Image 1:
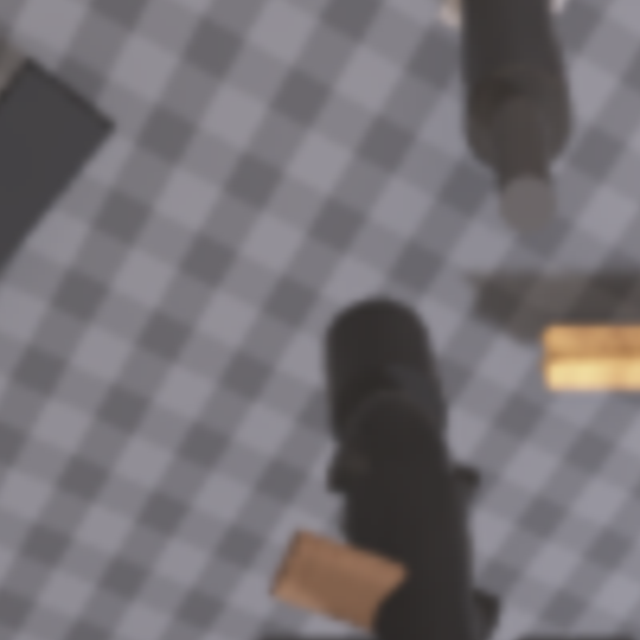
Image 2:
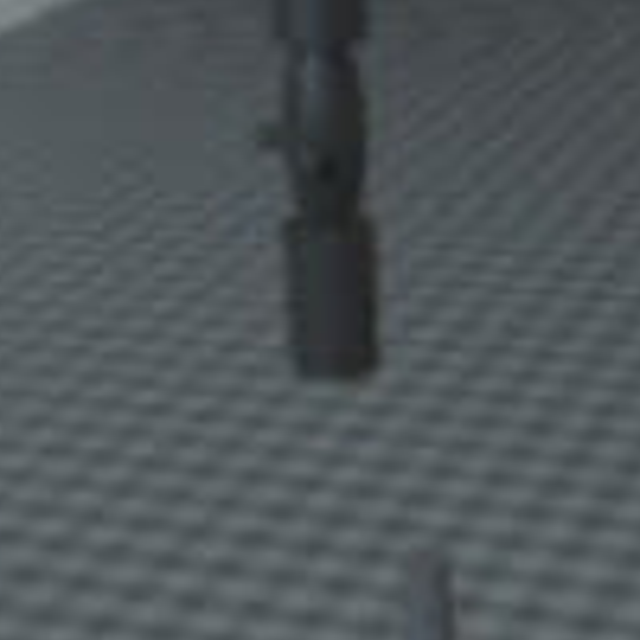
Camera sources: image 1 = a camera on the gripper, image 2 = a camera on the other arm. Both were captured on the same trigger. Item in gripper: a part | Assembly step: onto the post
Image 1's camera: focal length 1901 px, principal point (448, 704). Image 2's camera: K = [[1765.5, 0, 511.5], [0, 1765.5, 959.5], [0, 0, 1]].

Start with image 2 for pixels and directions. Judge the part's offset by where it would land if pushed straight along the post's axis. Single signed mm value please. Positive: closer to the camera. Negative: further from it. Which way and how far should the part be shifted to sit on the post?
15.7
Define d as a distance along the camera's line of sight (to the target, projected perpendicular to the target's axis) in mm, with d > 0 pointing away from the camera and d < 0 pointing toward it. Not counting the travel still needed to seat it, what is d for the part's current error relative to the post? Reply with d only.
15.7
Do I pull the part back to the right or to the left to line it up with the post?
right
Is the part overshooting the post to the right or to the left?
left
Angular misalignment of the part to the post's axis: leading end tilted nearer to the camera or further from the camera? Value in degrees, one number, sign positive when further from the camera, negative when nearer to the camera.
6
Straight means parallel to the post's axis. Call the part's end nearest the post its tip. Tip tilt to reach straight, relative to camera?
6° toward the camera.
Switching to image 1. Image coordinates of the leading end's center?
(377, 348)
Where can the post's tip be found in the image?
(527, 205)
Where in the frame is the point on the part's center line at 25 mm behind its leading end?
(394, 448)
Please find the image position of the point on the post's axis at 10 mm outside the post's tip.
(530, 235)
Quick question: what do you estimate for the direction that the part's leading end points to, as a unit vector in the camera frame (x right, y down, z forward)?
[-0.10, -0.54, 0.83]
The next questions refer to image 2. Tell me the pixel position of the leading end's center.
(335, 366)
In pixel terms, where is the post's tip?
(425, 553)
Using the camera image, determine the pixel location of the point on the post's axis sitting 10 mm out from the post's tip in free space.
(422, 478)
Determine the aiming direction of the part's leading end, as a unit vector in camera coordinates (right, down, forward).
[-0.02, 0.79, 0.61]
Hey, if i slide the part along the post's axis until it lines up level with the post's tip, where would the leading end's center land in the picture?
(344, 517)
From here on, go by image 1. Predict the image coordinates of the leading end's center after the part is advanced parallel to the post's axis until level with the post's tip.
(382, 278)
